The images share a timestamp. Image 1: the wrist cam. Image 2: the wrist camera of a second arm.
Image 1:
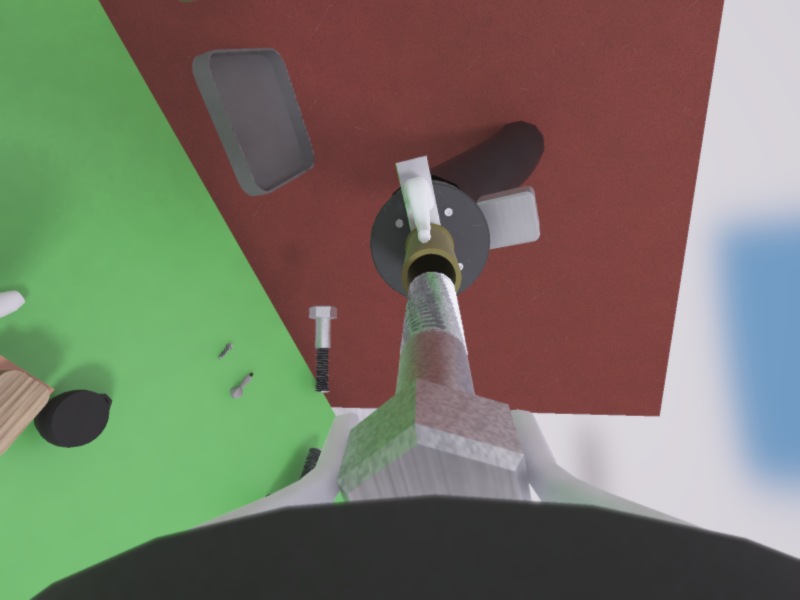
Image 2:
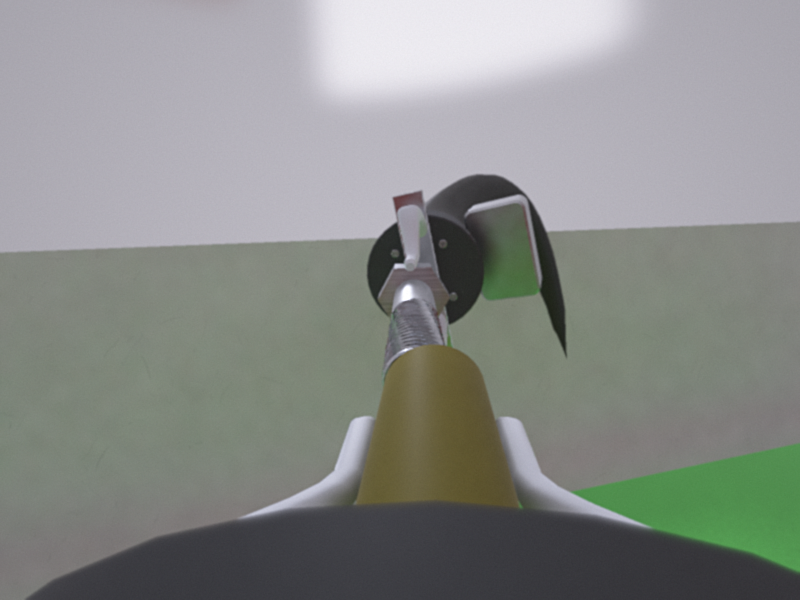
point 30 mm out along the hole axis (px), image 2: (433, 347)
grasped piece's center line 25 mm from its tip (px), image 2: (415, 349)
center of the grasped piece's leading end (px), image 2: (417, 382)
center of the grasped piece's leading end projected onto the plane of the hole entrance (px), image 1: (431, 288)
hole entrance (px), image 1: (431, 277)
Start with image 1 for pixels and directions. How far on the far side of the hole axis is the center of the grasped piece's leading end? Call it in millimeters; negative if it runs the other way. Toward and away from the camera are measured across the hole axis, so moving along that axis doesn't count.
5
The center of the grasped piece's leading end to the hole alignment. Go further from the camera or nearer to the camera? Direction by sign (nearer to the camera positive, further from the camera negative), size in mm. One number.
5
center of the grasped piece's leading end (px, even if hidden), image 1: (431, 293)
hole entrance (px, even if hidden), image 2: (434, 391)
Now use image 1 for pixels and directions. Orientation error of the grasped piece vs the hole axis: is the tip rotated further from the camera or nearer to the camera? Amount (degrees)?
3 degrees nearer
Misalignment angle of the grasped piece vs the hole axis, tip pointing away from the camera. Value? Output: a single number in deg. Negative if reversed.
-3
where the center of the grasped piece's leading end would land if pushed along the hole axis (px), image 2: (416, 395)
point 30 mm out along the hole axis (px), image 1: (432, 299)
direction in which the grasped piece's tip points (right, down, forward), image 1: [0.06, -0.35, 0.93]
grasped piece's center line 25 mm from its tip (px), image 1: (432, 317)
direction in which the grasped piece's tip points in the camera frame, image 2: [-0.02, 0.24, -0.97]
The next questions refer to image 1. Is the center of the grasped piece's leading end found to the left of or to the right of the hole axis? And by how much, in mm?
0 mm
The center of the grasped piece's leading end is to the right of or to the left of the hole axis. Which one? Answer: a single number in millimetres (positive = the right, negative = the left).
0
